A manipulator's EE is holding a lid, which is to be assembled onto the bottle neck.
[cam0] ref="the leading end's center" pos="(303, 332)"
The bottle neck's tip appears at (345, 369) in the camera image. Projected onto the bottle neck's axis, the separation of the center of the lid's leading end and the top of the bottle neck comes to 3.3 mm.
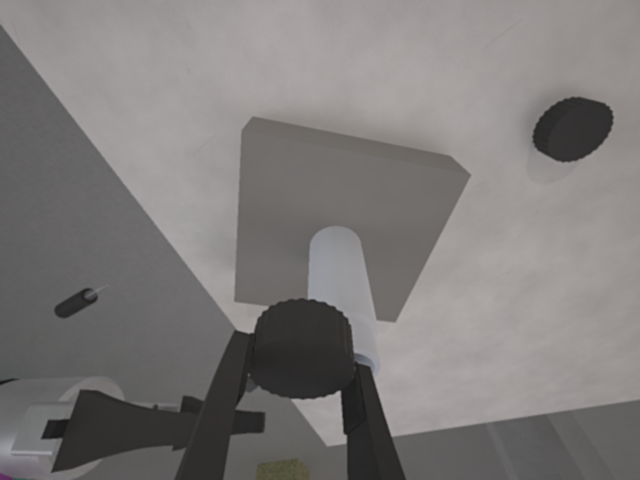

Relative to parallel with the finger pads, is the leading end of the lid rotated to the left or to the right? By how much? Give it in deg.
Right, 2°

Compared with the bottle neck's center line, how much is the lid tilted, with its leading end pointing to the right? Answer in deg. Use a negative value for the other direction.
1

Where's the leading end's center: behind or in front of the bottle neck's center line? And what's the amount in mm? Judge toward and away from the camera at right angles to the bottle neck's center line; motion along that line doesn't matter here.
In front, 34.9 mm

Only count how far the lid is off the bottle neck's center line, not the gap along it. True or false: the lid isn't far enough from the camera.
True

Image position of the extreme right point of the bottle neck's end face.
(379, 369)

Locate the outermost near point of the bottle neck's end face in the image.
(346, 348)

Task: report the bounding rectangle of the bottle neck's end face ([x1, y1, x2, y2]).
[311, 349, 379, 388]

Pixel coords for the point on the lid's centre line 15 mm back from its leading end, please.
(301, 363)

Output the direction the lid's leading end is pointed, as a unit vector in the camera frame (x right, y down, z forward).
[0.01, -0.57, 0.82]

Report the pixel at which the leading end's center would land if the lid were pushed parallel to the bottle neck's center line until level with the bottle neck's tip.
(303, 326)

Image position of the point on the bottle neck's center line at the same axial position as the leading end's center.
(345, 376)
